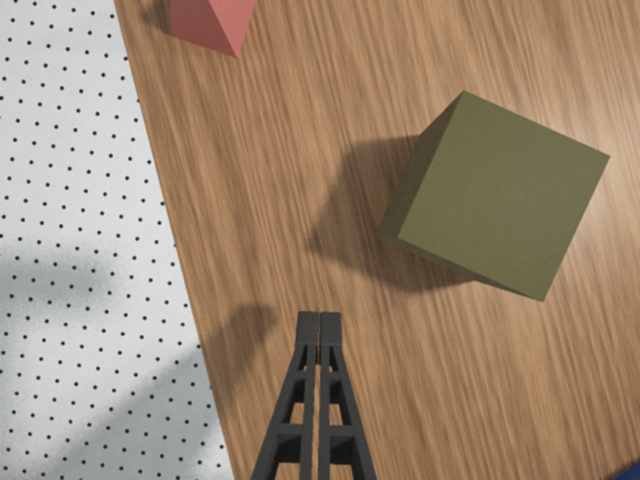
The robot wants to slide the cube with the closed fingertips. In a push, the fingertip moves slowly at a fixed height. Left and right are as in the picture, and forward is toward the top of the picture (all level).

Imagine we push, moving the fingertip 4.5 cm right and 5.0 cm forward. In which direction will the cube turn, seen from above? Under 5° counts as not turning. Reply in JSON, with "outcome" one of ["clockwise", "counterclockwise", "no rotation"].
{"outcome": "clockwise"}

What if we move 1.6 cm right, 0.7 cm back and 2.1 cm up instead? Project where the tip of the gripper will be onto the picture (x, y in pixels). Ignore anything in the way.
(371, 361)
